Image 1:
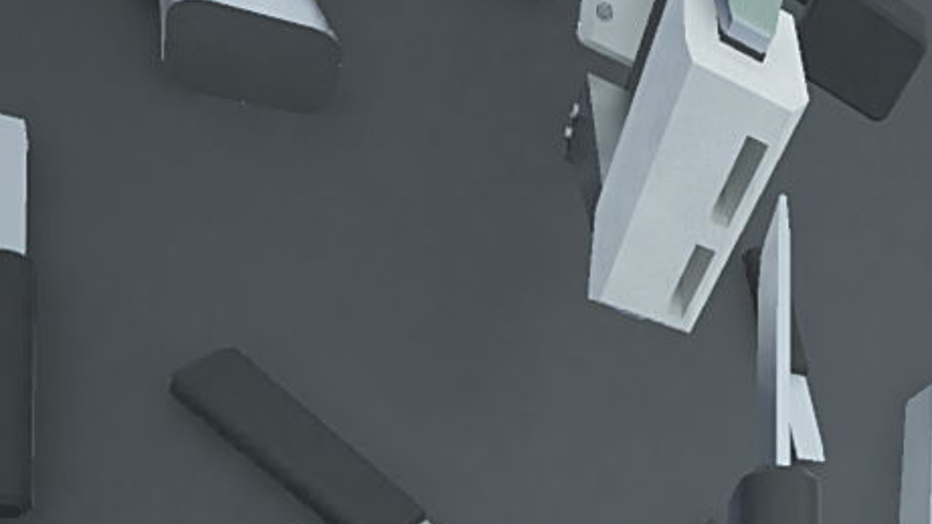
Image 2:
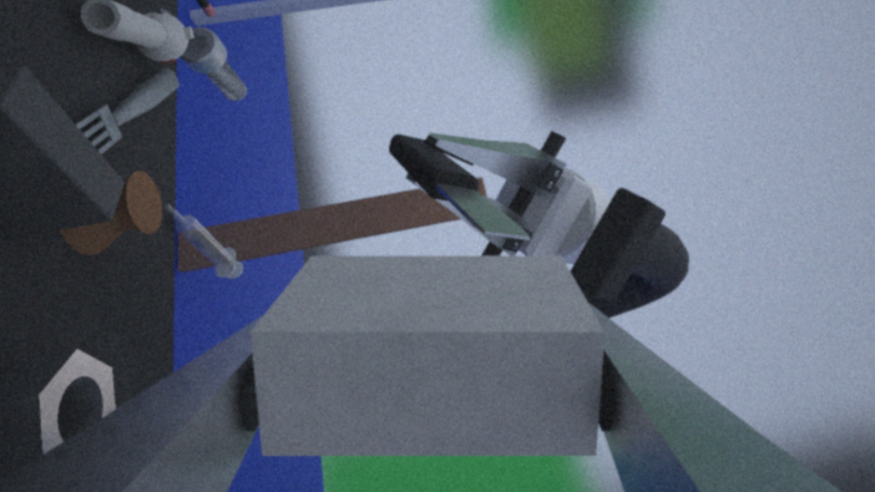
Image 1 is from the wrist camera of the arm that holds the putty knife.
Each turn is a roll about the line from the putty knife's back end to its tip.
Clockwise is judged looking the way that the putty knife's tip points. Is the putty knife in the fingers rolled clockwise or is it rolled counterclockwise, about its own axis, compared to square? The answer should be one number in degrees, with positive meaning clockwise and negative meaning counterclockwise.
14
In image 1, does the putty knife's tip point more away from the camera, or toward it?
away
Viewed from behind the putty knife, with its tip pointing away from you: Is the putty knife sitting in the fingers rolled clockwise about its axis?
yes
